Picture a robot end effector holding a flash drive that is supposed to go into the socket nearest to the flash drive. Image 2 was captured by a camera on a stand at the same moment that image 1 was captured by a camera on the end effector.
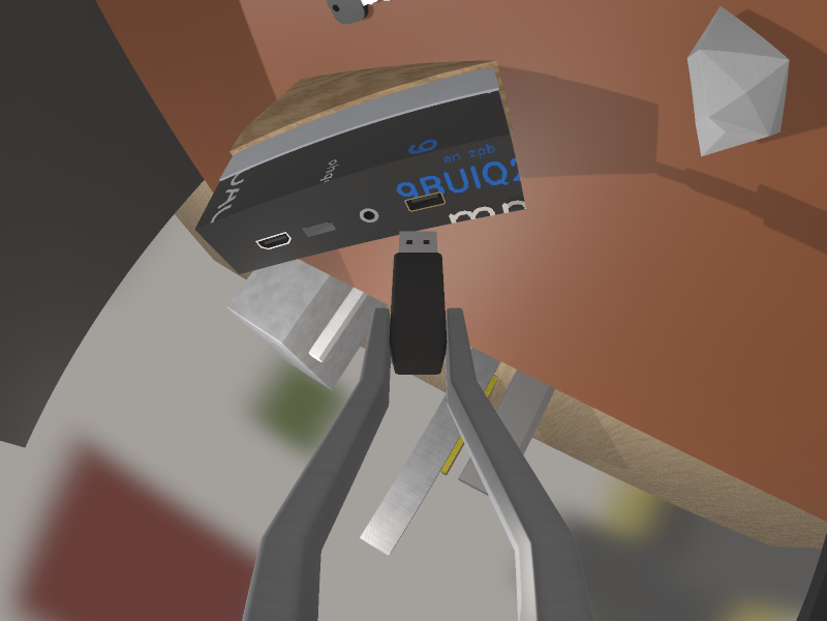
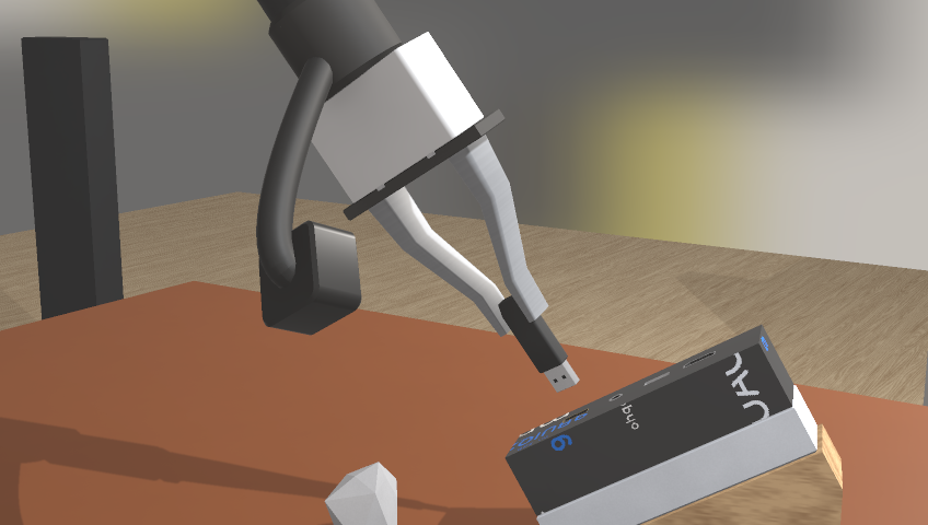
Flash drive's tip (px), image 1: x=417, y=235
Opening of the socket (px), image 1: x=425, y=201
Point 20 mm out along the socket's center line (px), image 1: x=423, y=244
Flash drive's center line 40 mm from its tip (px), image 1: x=417, y=336
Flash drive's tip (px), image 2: x=568, y=386
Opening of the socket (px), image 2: x=575, y=415
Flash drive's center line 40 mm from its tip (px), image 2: x=521, y=315
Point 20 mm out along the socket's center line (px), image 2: x=555, y=377
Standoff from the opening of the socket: 13.2 mm
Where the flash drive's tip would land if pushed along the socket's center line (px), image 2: x=582, y=411
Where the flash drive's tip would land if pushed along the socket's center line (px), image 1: x=419, y=208
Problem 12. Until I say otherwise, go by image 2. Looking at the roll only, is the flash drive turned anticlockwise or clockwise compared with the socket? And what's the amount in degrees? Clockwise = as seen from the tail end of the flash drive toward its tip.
Clockwise, 19°
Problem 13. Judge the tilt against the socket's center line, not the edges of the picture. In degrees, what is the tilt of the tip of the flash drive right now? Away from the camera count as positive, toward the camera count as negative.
+3°
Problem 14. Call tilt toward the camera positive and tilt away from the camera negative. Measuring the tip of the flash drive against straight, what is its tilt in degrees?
-3°
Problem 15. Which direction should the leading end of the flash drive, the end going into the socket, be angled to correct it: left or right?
left
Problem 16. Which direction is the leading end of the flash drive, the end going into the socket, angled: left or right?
right
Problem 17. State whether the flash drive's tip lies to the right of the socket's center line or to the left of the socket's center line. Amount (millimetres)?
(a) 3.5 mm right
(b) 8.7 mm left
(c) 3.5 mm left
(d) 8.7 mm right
a
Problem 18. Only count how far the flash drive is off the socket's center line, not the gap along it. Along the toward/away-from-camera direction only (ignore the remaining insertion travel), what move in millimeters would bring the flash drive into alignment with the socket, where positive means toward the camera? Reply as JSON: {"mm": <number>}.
{"mm": 1.4}
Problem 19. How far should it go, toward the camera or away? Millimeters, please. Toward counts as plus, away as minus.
+1.4 mm
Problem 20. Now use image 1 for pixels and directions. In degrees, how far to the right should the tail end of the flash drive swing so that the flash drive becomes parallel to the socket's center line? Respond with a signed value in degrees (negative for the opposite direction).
-2
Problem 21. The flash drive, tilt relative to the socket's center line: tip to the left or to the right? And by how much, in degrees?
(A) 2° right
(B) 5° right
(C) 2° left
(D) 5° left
C
